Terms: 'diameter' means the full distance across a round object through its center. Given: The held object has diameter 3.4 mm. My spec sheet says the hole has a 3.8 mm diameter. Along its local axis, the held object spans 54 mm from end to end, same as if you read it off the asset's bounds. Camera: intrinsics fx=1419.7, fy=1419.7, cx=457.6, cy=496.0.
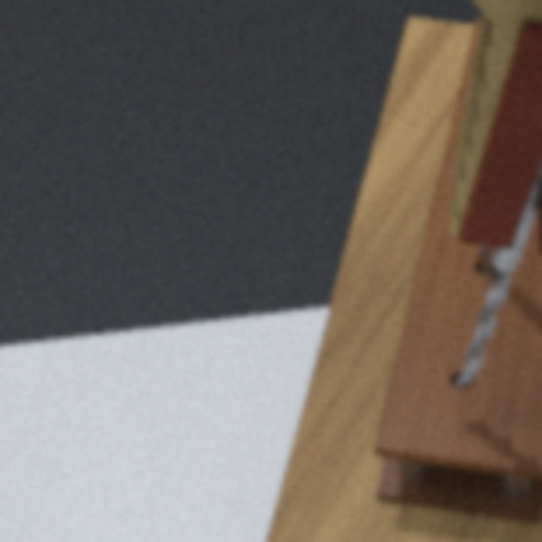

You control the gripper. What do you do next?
Swing the held object's top 11° to the left, pivoting on its bottom. Move the held object 6 mm further from the camera. Then guide it straight in.
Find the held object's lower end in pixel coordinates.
[463, 385]
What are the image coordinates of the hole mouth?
[461, 380]
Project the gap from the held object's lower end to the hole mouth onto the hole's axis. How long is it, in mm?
7 mm
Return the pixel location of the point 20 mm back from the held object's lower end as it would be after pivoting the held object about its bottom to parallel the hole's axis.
[465, 304]
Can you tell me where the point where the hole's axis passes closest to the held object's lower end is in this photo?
[462, 354]
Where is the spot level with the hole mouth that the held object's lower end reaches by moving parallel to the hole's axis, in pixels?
[462, 410]
